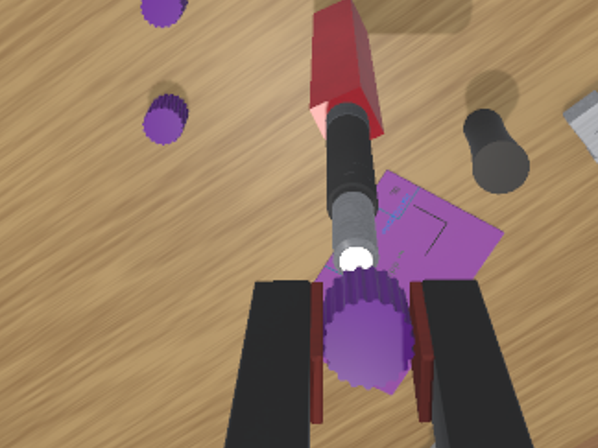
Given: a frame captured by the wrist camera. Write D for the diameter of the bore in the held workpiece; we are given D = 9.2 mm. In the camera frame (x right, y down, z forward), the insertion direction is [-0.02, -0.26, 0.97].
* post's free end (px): (356, 261)
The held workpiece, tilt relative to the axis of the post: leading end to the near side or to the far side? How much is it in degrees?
far side, 10°
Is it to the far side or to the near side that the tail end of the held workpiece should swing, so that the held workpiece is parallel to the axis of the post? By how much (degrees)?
far side, 10°
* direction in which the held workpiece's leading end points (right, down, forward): [-0.01, -0.09, 1.00]
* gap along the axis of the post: 17.7 mm
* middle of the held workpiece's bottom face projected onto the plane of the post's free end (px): (361, 254)
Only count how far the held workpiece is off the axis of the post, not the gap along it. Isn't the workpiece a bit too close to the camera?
Yes
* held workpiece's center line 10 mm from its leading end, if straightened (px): (367, 342)
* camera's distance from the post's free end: 18.3 cm
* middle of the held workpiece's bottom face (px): (365, 306)
